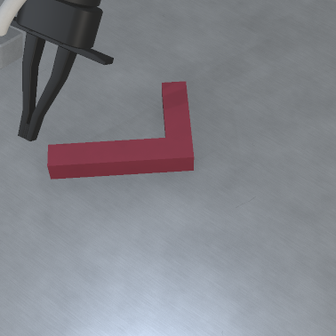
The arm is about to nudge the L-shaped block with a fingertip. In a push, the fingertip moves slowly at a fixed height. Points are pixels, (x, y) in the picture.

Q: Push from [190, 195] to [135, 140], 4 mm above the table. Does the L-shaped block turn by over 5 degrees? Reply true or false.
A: true
